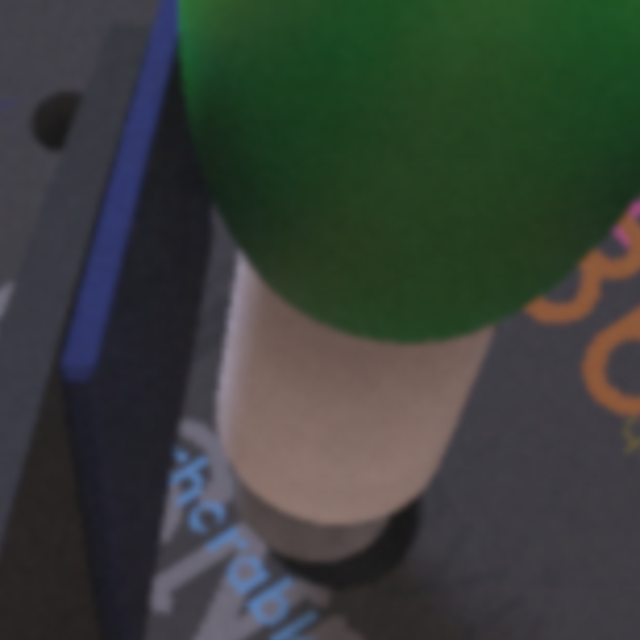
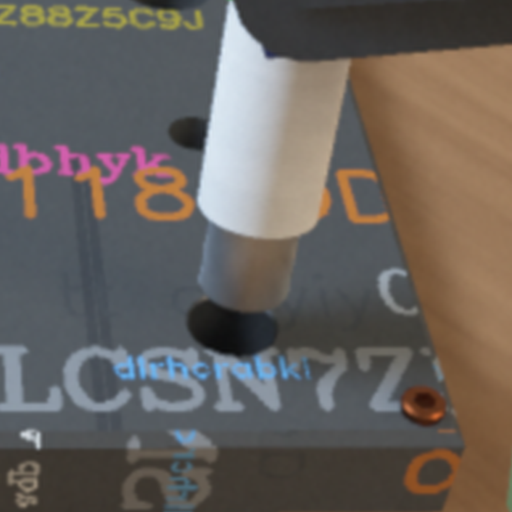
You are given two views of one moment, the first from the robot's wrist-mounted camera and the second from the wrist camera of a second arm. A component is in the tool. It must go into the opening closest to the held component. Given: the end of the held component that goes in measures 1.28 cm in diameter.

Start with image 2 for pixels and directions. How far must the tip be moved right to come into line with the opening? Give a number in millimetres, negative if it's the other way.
-0.6
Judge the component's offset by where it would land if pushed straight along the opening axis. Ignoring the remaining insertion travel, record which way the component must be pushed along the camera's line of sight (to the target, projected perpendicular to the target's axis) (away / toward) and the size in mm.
Away, 2.0 mm
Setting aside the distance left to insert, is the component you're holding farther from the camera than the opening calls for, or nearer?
Nearer
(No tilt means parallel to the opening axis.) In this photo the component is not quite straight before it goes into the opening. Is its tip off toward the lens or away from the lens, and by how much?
Toward the lens, 10°
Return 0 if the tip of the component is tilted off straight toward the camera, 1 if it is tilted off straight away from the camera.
0
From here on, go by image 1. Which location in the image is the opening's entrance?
(340, 509)
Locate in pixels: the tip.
(313, 487)
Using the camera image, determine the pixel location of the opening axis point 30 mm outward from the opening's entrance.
(319, 372)
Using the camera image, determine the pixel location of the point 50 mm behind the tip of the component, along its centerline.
(409, 140)
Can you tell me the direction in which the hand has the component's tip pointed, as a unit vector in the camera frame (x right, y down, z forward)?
[-0.15, 0.56, 0.82]
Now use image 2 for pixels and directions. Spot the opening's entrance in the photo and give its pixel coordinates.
(231, 324)
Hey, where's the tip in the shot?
(243, 288)
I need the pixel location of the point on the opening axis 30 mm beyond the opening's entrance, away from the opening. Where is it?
(262, 165)
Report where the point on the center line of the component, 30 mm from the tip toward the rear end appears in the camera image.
(277, 99)
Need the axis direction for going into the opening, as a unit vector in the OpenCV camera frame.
[-0.08, 0.72, 0.69]
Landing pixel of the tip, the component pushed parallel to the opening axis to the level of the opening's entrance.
(234, 333)
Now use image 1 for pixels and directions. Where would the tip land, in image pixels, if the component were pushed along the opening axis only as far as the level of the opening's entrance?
(319, 523)
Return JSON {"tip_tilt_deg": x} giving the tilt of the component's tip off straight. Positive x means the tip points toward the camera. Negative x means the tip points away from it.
{"tip_tilt_deg": 2}
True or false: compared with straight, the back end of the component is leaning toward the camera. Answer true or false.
false
